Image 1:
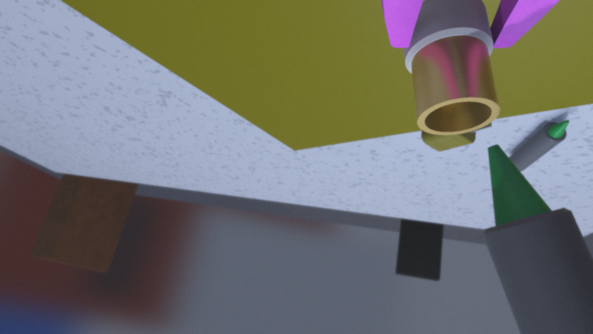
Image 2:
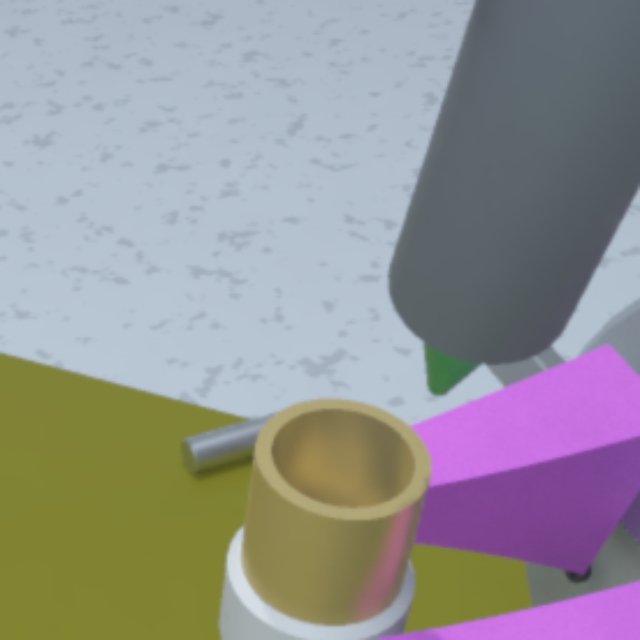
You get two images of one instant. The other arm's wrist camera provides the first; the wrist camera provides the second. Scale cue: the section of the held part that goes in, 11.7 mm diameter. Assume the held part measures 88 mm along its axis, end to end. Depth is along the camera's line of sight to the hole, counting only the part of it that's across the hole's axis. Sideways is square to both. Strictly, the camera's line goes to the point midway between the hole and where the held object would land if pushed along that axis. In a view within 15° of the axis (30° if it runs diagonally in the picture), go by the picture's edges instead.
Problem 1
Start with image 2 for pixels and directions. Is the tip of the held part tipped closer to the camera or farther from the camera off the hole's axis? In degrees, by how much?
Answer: 16 degrees farther
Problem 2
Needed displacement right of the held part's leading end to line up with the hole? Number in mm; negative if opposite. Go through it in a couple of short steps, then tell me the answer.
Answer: Tip at (437, 387), hole at (342, 456)
Gap along the axis ≈ 11.8 mm
Pushed straight in, it lands at (419, 463)
Its miss has a component of 75.8 px right
Scale that way ≈ 8.82 px/mm
Offset = 75.8 / 8.82 = 8.6 mm
Answer: -8.6
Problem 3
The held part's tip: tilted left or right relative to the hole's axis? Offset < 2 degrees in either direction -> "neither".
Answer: Left
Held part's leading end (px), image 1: (492, 146)
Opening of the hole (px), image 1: (457, 117)
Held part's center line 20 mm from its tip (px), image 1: (527, 229)
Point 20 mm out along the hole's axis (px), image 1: (468, 189)
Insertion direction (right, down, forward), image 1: [0.01, -0.93, 0.37]
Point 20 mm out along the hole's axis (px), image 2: (369, 323)
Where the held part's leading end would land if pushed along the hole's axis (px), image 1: (484, 102)
